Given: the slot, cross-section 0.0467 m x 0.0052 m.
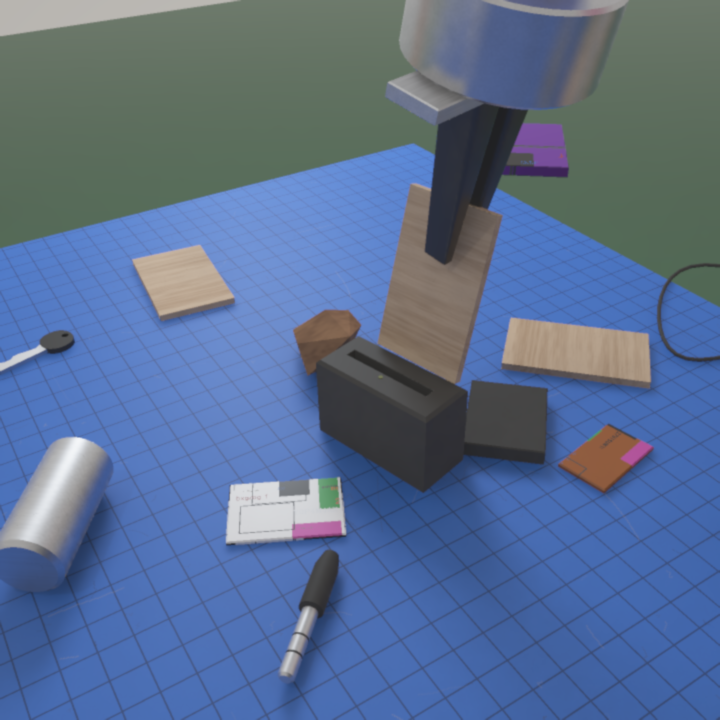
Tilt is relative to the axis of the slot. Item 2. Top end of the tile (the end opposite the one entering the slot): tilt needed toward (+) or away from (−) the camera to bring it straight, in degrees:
12°

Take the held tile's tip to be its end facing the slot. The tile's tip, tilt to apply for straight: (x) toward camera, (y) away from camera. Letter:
y

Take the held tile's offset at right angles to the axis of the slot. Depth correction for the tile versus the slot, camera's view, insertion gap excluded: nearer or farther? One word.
nearer

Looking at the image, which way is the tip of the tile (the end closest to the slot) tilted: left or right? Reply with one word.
left

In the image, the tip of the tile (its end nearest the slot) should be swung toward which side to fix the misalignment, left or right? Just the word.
right

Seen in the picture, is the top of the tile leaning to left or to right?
right

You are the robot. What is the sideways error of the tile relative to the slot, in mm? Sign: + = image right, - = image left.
+12.7 mm
